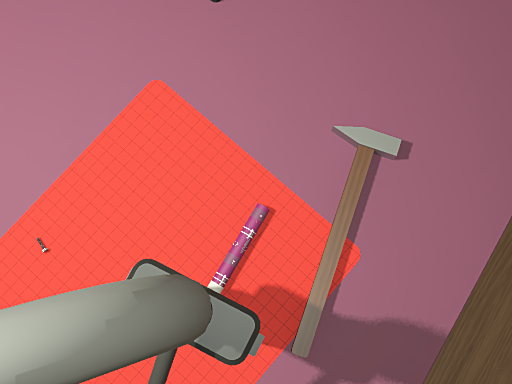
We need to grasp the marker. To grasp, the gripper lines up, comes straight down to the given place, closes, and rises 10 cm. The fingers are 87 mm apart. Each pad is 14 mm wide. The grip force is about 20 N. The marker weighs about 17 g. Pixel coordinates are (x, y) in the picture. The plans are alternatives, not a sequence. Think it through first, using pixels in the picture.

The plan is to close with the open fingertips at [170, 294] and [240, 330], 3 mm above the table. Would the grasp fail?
Way in: clear.
The fingers overlap it by 13 mm from their tips.
Width at the pads: 15 mm
Once gripped, the pads press on it head-on.
Weight: about 17 g
Center of mass: [231, 260], 64 mm horizontally from the middle of where it's gripped
The pads can hold that.
Answer: No

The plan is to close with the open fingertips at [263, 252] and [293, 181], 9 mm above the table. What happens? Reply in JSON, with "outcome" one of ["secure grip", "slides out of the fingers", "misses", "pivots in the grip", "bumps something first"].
Way in: clear.
Between the pads: nothing. They close 5 mm to the side of it.
Answer: {"outcome": "misses"}
